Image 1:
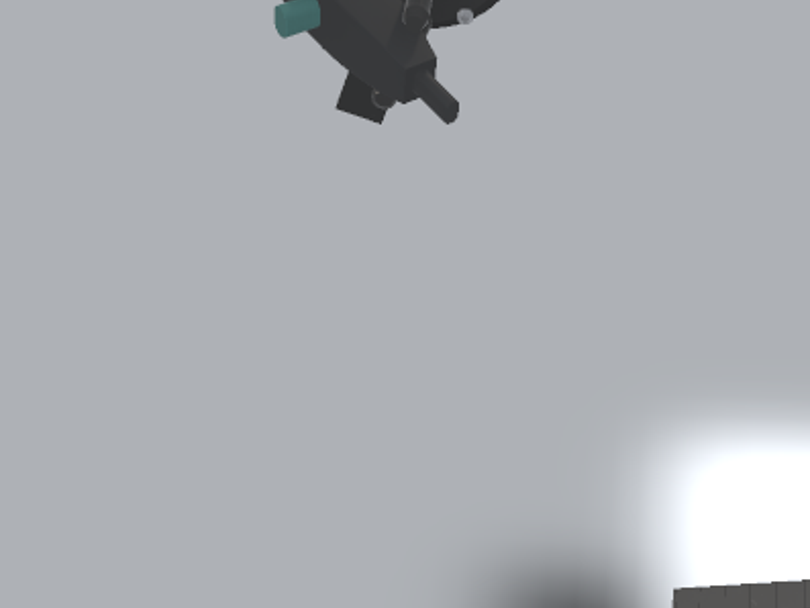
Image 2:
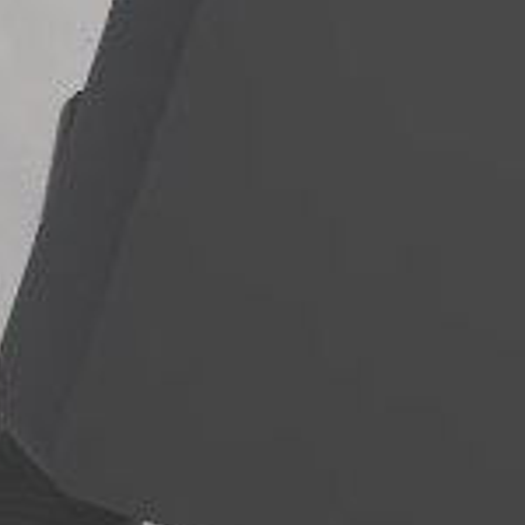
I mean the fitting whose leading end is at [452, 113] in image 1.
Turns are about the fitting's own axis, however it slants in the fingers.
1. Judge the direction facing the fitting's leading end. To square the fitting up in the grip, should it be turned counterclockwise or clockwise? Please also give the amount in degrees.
Clockwise, 18 degrees
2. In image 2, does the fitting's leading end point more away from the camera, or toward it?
Away
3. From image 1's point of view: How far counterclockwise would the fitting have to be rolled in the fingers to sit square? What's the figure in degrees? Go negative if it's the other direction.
-18
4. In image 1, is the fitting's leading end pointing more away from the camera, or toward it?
Toward
